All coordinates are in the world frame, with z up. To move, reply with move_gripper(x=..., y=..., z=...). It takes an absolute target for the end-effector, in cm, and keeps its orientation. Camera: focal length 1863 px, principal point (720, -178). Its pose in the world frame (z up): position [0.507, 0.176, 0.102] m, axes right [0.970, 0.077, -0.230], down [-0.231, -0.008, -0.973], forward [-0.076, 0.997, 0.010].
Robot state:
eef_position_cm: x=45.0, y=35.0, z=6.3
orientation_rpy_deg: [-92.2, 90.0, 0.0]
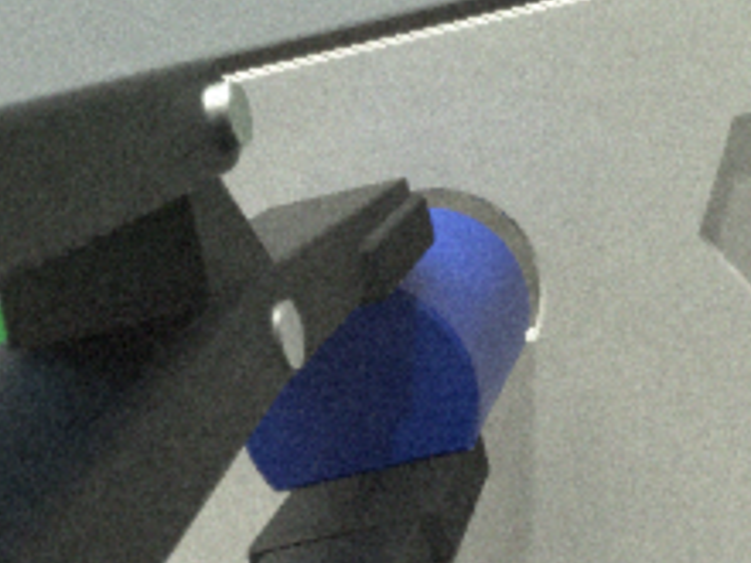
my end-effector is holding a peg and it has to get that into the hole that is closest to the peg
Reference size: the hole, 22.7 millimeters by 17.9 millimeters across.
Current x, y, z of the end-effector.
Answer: x=45.0, y=35.0, z=6.3
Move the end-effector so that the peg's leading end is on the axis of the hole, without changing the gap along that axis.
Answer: move_gripper(x=45.0, y=35.0, z=6.3)
